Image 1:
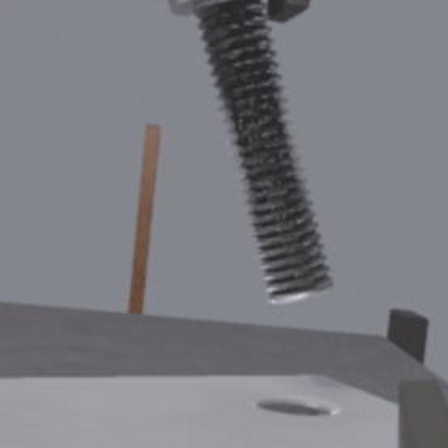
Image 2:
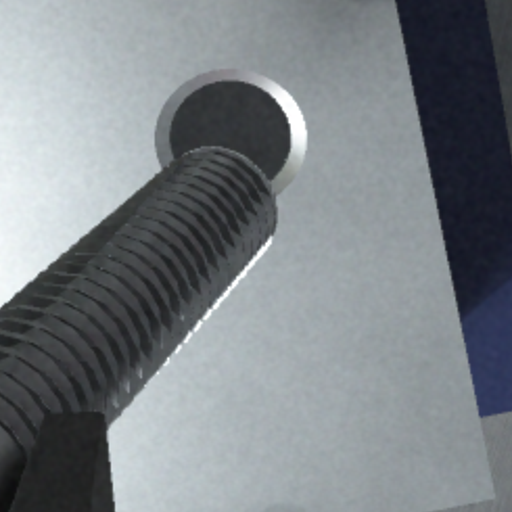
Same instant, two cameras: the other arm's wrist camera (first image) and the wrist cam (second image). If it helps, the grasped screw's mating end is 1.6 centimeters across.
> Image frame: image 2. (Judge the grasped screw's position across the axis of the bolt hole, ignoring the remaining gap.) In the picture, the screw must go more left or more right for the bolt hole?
More right
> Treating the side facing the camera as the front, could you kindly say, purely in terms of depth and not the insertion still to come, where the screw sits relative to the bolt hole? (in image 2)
In front of it
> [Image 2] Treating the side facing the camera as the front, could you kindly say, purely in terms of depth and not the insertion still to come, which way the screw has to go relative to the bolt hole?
Toward the back
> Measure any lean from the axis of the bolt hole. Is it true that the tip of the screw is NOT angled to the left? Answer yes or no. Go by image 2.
yes
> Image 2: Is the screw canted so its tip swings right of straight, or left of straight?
Right
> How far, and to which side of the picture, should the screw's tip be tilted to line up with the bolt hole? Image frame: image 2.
21° to the left
